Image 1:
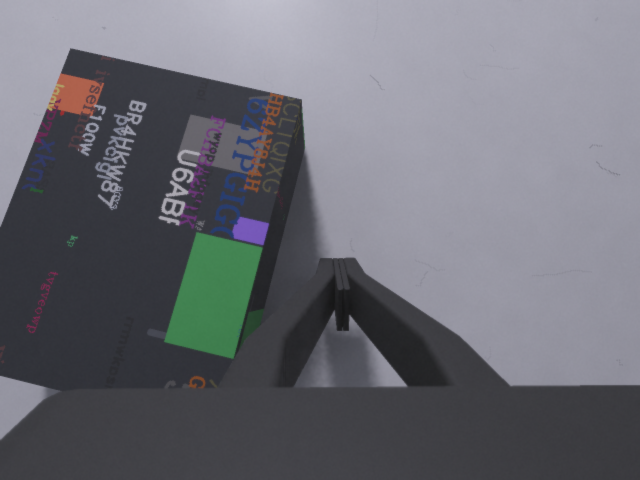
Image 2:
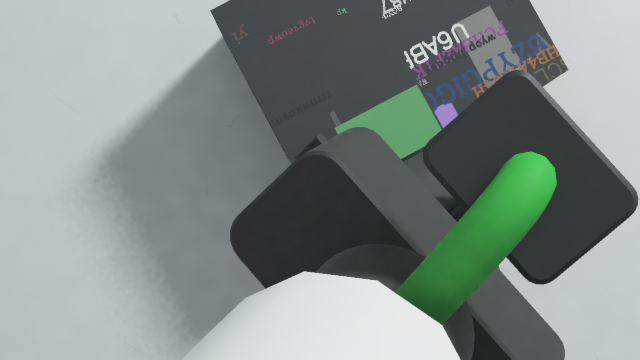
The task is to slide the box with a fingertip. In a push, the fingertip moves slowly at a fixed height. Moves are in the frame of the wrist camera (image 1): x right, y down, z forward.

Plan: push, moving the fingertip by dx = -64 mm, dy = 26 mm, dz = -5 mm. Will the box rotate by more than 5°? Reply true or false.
true

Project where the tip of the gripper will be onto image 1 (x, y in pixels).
(197, 334)

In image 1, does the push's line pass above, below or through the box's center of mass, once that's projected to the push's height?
Below it

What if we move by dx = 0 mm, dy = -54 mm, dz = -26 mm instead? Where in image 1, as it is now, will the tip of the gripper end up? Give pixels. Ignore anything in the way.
(341, 146)
